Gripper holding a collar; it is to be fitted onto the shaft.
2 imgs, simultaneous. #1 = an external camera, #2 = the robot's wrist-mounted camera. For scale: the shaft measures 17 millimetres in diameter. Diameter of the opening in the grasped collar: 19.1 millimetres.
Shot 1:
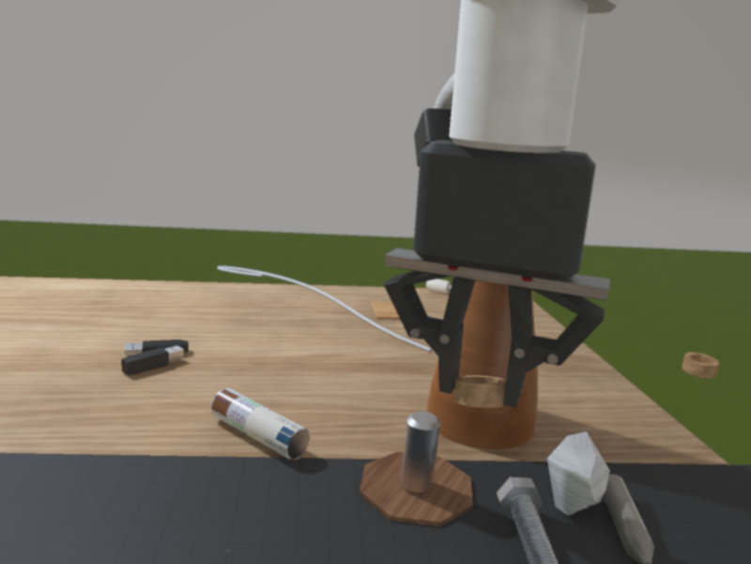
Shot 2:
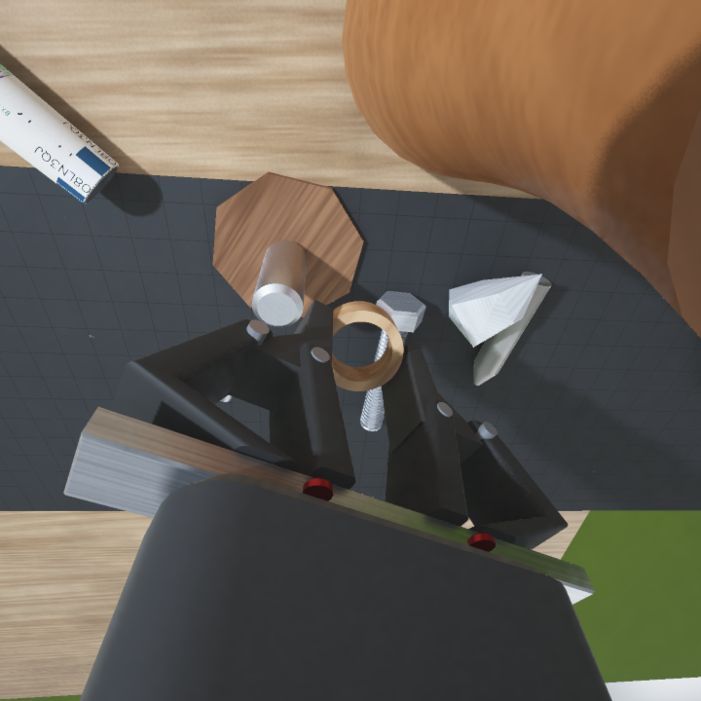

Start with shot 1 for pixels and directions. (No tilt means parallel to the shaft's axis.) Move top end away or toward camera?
toward
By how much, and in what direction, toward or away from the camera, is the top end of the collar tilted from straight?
15° away from the camera
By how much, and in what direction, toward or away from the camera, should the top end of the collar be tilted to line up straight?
15° toward the camera
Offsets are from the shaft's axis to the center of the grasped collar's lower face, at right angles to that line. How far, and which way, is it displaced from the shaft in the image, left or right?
26.6 mm right
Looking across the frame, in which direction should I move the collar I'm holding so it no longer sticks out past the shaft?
To the left.
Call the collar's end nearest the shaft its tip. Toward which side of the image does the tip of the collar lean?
Right
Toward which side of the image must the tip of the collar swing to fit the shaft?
Left
